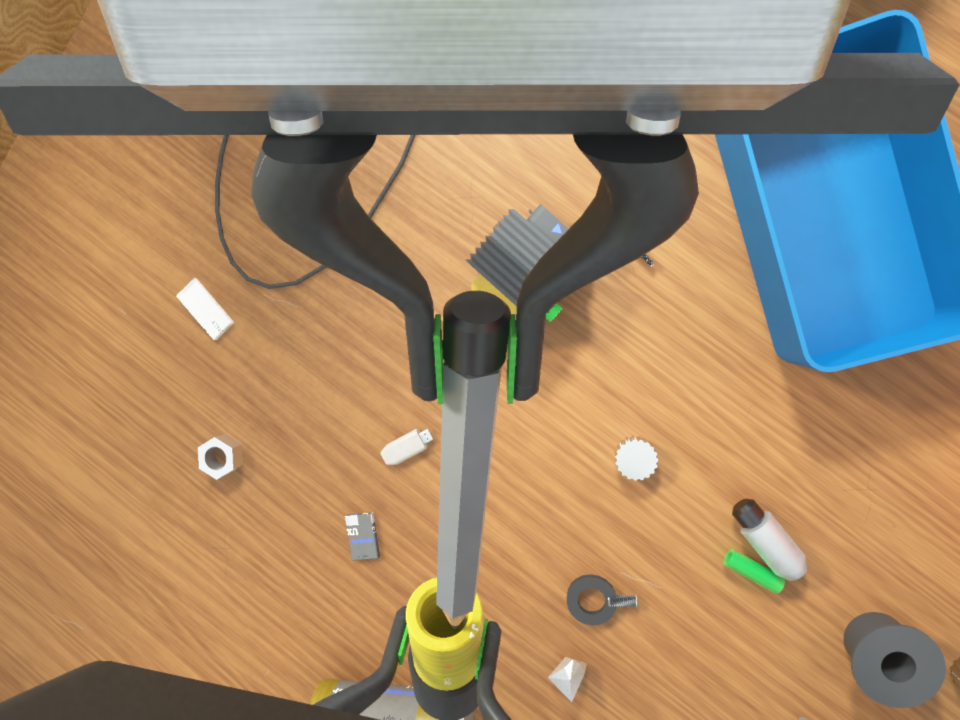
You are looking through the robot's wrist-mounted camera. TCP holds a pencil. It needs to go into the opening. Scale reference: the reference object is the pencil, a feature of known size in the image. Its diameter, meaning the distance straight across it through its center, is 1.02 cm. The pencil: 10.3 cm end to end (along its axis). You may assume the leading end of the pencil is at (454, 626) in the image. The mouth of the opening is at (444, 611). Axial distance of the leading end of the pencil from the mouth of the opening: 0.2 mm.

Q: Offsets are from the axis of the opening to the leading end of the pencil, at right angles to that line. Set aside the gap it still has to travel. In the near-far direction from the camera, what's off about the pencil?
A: It's too near the camera.
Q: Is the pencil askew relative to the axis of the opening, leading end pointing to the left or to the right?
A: left
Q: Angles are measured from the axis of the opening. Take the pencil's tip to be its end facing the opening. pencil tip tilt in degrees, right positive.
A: -3
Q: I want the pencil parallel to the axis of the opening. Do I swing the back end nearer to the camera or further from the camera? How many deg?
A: nearer, 1°
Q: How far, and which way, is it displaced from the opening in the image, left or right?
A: 2.4 mm right
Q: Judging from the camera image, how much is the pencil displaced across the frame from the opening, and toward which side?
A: 2.4 mm toward the right
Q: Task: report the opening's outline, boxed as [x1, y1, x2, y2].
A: [419, 588, 468, 636]
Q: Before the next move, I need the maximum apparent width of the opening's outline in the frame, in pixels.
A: 49 px
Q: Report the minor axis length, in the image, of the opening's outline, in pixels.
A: 47 px
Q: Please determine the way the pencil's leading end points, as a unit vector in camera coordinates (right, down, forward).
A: [-0.06, 0.74, 0.67]
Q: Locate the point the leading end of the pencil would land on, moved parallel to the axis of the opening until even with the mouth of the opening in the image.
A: (454, 627)
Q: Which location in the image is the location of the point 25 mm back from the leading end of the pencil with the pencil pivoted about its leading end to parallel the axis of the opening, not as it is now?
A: (451, 579)
